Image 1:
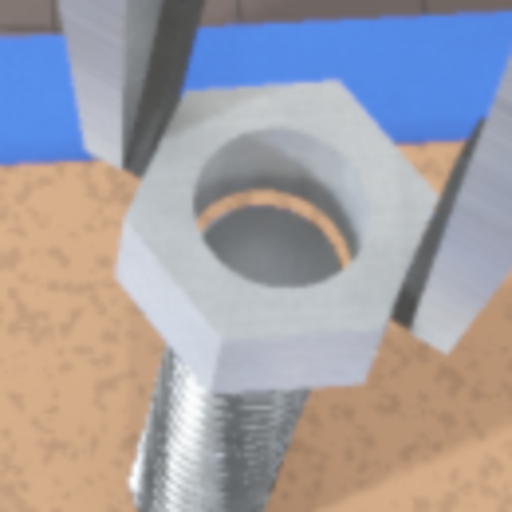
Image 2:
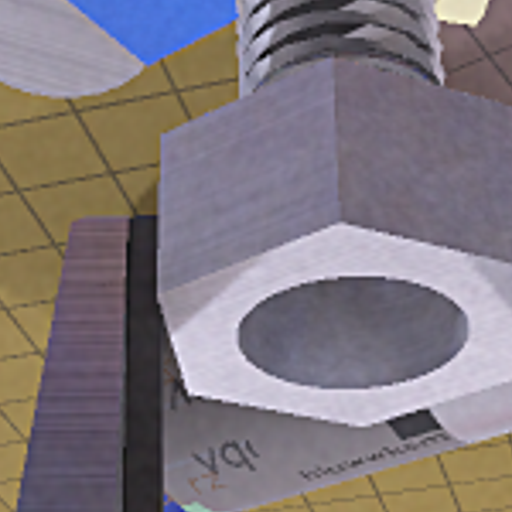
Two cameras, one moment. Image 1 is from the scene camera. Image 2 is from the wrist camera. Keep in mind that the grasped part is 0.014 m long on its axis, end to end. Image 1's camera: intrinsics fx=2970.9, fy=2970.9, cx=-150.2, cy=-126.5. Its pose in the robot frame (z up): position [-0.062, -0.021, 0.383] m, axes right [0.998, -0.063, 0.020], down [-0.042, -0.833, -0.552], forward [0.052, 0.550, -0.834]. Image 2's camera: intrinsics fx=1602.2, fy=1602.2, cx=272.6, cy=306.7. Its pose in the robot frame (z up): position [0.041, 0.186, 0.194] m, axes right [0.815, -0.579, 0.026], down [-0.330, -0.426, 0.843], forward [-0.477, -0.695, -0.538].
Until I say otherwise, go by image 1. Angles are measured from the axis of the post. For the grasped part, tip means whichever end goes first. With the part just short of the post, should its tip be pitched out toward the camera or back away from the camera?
Out toward the camera
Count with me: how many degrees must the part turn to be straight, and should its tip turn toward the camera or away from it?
2.3 degrees, toward the camera.
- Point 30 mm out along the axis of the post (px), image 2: [366, 487]
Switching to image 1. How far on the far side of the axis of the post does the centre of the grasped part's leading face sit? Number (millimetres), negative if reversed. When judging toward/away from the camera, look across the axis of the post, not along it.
-1
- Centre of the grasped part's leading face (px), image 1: [266, 267]
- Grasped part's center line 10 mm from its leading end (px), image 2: [351, 292]
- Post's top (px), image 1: [267, 271]
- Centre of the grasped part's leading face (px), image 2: [345, 177]
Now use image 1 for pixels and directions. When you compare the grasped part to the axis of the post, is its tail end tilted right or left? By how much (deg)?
Left, 1.2°
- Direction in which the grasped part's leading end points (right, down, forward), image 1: [0.01, 0.53, 0.85]
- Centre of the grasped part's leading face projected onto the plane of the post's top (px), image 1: [261, 283]
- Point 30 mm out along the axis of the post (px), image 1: [313, 125]
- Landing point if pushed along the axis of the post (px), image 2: [343, 140]
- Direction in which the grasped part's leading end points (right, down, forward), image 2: [-0.01, -0.87, 0.50]
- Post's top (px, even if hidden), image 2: [343, 128]
